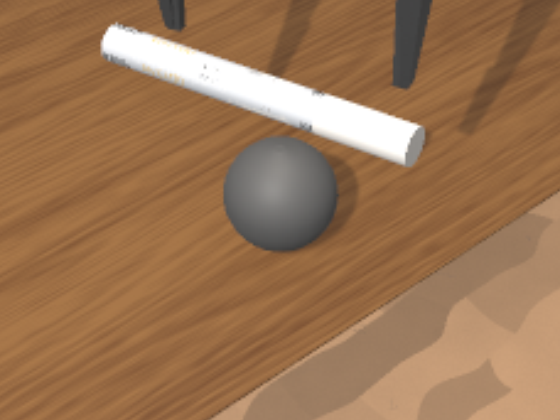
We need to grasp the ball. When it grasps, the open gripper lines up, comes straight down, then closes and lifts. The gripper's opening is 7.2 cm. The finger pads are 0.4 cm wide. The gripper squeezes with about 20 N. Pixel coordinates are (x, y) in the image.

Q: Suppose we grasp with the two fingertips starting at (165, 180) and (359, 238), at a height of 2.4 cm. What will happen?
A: It slips out as the fingers close.
